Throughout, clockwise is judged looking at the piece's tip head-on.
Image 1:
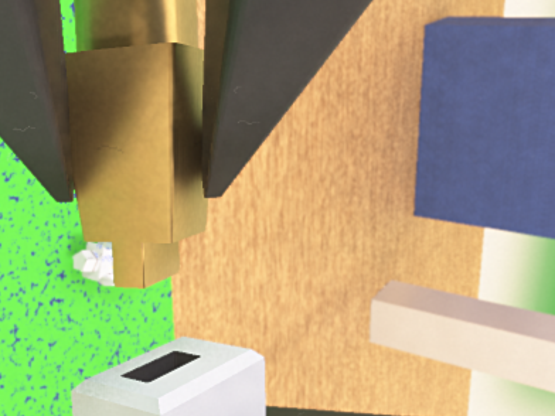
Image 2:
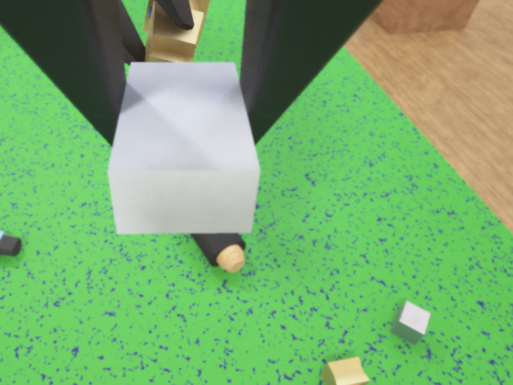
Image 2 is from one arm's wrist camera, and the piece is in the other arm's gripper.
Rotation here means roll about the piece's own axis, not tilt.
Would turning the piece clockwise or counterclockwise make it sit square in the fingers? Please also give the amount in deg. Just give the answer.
25.4 degrees clockwise

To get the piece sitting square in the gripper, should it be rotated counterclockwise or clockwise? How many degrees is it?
25.4 degrees clockwise
